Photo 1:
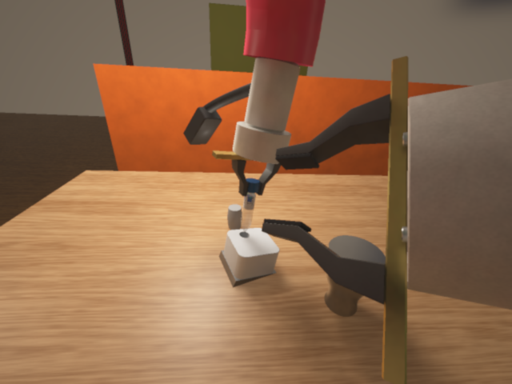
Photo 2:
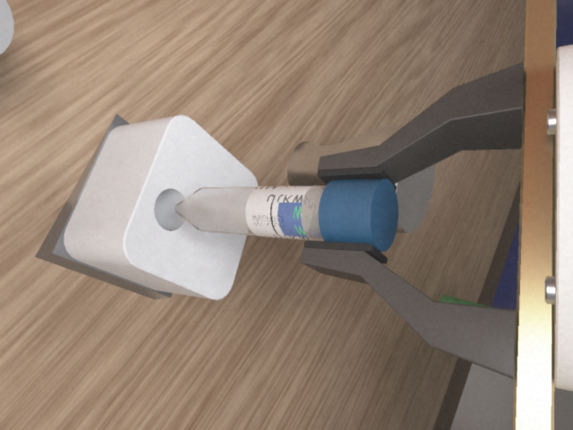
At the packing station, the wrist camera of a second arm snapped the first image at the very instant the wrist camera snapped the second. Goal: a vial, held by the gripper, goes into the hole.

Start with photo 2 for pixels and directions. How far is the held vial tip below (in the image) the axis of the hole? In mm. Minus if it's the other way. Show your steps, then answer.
Tip at (178, 208), hole at (171, 209)
Gap along the axis ≈ 5.2 mm
Pushed straight in, it lands at (169, 208)
Its miss has a component of 1.1 px up in the image
Scale that way ≈ 2.71 px/mm
Offset = 1.1 / 2.71 = 0.4 mm
=> -0.4
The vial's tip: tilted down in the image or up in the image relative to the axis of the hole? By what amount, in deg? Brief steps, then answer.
Tip at (178, 208)
50 mm back along its center line: (292, 212)
If it were straight, that would be at (297, 208)
The difference has a component of 4.0 px down in the image
At about 3.42 px/mm, that's 4.0 / 3.42 = 1.2 mm
Its rear end leans asin(1.2 / 50) = 1° that way, so its tip points up in the image
=> 1 degree up
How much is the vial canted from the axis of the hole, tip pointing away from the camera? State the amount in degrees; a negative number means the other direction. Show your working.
Tip at (178, 208)
50 mm back along its center line: (292, 212)
If it were straight, that would be at (297, 208)
The difference has a component of 4.1 px closer to the camera
At about 1.8 px/mm, that's 4.1 / 1.8 = 2.3 mm
Its rear end leans asin(2.3 / 50) = 3° that way, so its tip points farther from the camera
=> 3
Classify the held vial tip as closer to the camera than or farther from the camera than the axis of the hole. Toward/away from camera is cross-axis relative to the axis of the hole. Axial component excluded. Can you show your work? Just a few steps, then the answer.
Photo 2: tip at (178, 208), hole at (171, 209)
Photo 1: tip at (244, 231), hole at (244, 234)
Let g be the gap along the axis, d the offset away from photo 2's camera, and s the offset downward in photo 2
s ≈ -0.4 mm
In photo 2 it looks 2.6 mm out along the axis: 0.66 g + 0.75 d = 2.6
In photo 1 it looks 4.9 mm out along the axis: 0.83 g - 0.31 d - 0.45 s = 4.9
Solving: g = 5.3 mm, d = -1.2 mm
=> closer
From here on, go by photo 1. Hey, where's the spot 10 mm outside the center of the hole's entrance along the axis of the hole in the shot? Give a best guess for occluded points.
(245, 228)
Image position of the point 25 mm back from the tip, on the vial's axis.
(247, 216)
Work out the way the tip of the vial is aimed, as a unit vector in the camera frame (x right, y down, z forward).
[-0.15, 0.91, 0.38]
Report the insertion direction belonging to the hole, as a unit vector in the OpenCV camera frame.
[-0.20, 0.90, 0.38]
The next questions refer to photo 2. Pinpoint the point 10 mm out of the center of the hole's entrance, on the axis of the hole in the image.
(190, 209)
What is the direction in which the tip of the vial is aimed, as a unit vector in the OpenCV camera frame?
[-0.81, -0.03, 0.58]
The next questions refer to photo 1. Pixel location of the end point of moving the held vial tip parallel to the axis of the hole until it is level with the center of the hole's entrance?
(244, 234)
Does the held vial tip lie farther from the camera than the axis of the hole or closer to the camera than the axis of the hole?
farther
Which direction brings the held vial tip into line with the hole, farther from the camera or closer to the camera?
closer
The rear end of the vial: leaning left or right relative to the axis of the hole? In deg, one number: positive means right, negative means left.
-3
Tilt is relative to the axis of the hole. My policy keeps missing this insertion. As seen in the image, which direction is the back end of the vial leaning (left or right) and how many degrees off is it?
Left, 3 degrees
